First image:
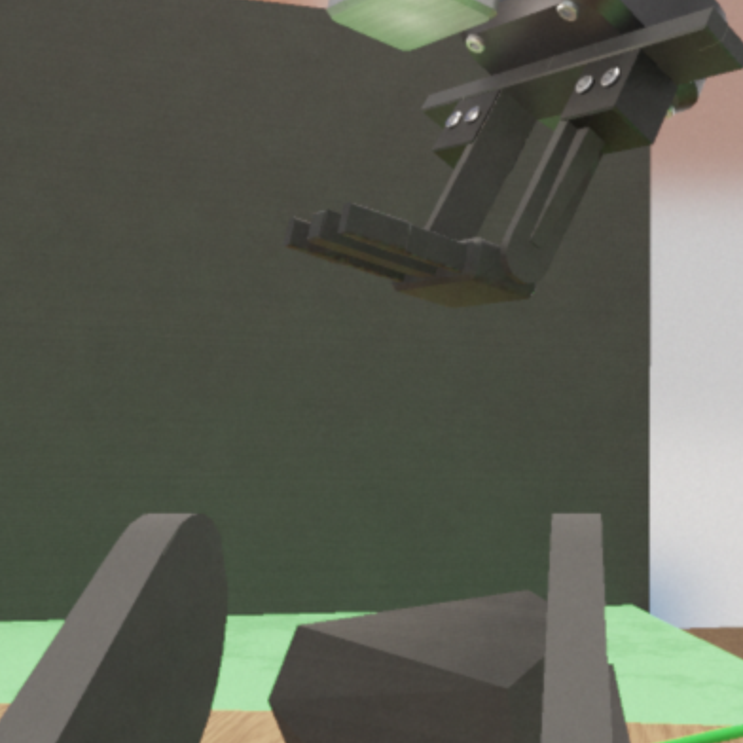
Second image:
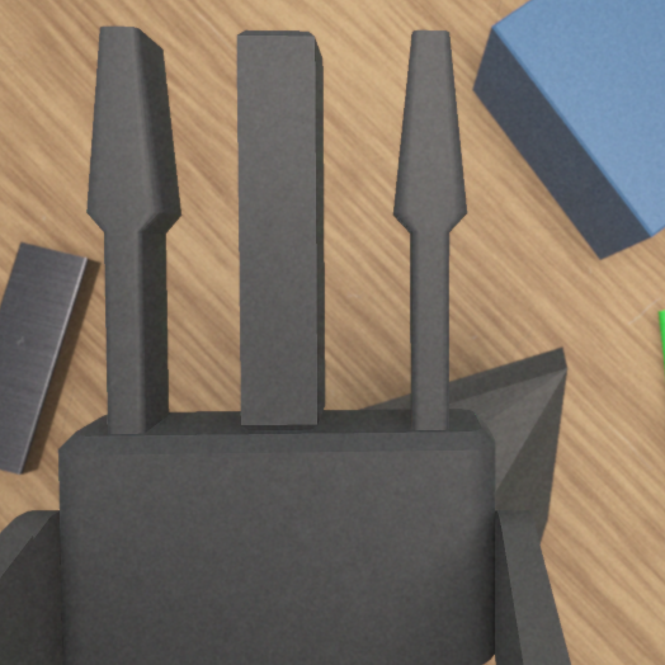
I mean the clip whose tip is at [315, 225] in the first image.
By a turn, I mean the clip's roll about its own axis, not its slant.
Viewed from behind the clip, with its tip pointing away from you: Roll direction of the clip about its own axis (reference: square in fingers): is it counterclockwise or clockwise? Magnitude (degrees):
clockwise, 2°
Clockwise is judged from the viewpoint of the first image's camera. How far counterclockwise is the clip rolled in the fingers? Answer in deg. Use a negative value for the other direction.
+2
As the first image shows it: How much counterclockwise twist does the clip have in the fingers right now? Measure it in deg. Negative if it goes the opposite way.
+2
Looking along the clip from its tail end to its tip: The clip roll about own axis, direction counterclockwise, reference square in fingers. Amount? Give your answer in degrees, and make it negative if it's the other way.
-2
